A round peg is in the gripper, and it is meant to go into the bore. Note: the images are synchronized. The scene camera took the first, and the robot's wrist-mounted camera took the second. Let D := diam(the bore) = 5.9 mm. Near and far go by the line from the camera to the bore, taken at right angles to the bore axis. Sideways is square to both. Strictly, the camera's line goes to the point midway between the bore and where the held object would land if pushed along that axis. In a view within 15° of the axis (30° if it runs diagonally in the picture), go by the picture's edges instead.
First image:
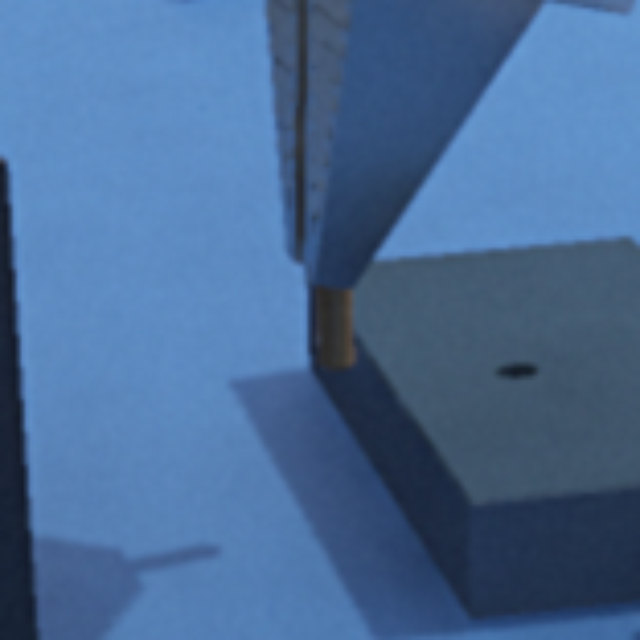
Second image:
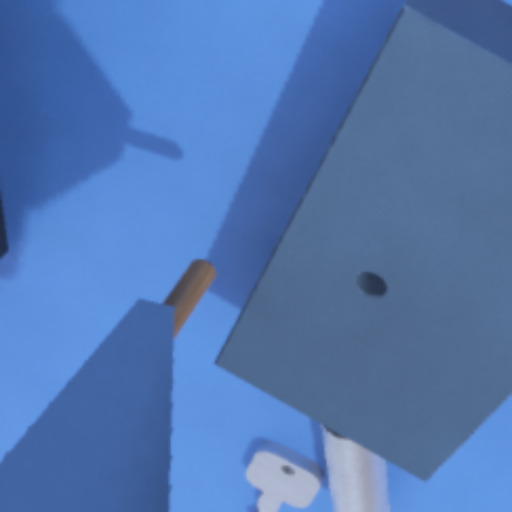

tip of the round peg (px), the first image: (335, 366)
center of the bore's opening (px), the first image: (515, 370)
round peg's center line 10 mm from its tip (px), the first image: (334, 299)
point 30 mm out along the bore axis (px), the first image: (514, 170)
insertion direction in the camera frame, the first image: [0.03, 0.92, 0.39]
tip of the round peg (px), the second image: (205, 266)
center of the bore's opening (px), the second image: (370, 285)
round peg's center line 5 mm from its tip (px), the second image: (190, 288)
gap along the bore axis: 7 mm
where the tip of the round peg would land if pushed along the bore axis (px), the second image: (223, 240)
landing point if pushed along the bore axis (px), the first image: (337, 411)
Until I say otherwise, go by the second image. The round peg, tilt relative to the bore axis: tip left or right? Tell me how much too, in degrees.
0 deg
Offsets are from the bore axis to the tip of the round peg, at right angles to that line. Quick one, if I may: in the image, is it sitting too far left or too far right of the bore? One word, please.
left
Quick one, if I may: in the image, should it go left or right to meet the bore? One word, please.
right
